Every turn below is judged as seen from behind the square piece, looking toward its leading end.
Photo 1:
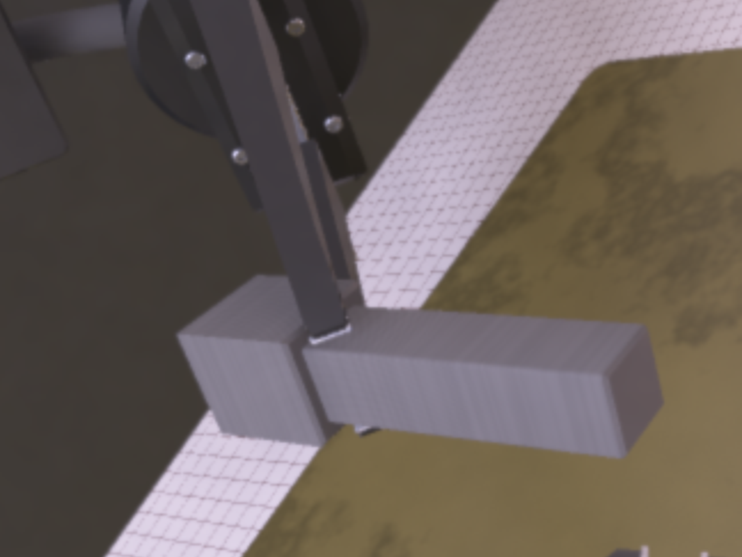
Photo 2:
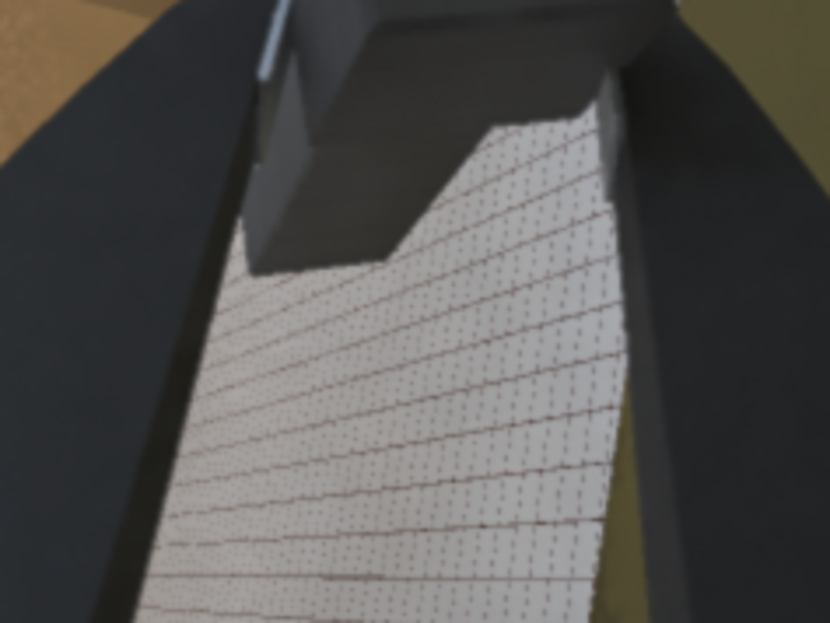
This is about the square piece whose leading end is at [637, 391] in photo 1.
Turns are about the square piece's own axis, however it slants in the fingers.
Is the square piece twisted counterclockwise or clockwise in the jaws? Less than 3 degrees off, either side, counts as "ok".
counterclockwise
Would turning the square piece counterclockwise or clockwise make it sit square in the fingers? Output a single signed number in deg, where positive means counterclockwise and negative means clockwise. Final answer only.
-15
